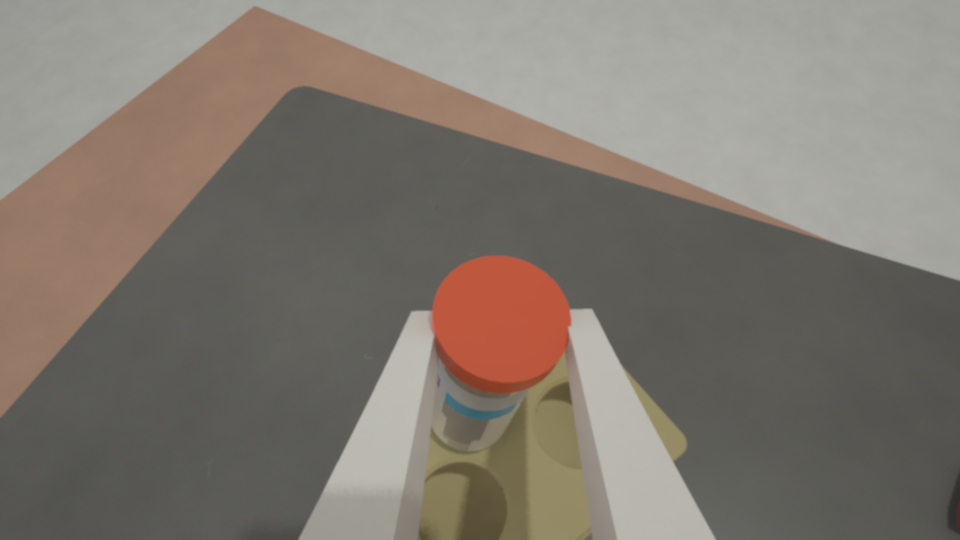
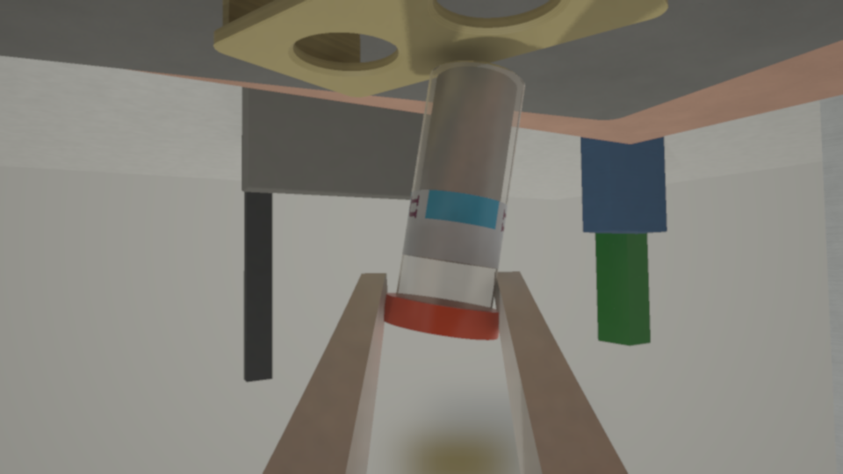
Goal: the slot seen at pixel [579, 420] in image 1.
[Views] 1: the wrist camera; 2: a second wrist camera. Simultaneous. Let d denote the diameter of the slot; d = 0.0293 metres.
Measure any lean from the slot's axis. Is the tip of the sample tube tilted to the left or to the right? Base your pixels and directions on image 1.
The tip is tilted to the left.
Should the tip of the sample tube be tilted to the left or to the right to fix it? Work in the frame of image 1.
The tip should be tilted to the right.
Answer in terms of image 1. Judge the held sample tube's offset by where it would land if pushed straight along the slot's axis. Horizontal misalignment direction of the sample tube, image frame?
left
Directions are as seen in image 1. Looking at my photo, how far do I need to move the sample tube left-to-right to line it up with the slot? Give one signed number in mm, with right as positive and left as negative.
+36.6 mm
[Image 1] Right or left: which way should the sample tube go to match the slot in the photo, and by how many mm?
Right, 36.6 mm
